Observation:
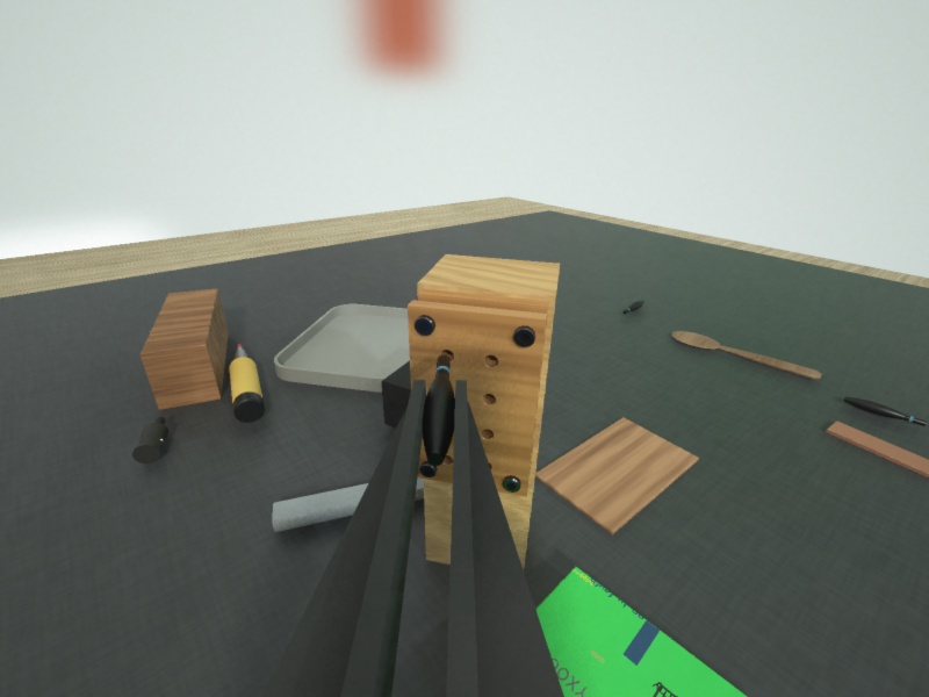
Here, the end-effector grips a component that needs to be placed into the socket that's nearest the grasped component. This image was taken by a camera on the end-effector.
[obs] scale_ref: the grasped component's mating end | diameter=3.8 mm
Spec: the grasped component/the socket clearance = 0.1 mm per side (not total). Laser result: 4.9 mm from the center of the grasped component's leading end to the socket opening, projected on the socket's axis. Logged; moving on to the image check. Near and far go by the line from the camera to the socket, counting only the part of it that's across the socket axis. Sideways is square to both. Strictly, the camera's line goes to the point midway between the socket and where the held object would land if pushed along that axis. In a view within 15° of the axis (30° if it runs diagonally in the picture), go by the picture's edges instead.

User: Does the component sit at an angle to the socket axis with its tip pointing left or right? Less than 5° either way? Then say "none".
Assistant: Left
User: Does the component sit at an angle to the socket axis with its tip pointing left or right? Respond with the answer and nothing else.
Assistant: Left
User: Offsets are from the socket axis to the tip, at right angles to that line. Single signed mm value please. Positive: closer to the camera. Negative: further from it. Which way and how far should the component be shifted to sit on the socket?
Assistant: -1.2
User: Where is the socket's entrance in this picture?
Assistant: (447, 356)
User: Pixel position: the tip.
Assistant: (443, 360)
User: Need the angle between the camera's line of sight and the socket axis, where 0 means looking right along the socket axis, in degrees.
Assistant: 32°
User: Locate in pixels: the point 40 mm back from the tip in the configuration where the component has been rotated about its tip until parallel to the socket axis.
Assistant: (395, 445)
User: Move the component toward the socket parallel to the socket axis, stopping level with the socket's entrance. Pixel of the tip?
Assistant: (447, 352)
